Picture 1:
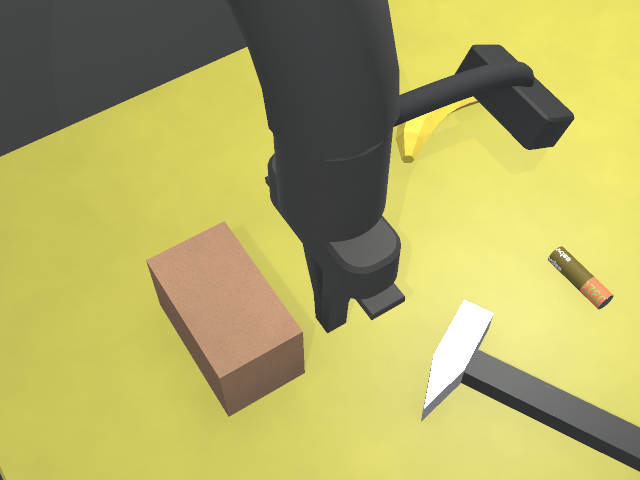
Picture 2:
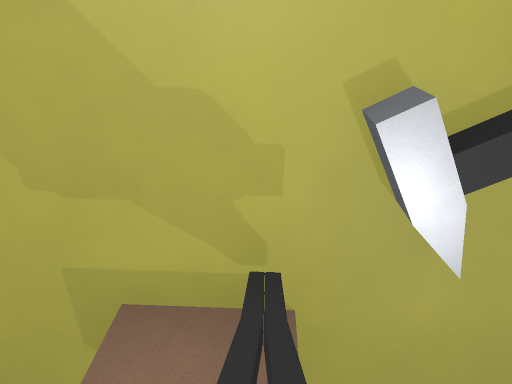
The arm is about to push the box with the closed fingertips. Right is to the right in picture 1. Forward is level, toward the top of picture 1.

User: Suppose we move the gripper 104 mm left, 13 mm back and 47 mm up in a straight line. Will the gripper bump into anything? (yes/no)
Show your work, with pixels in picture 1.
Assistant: Path of the gripper's tip: [330, 319] to [163, 301]
Height above the table: 15 mm to 62 mm
After 30 mm, a finger hits the box at [276, 294].
Answer: yes
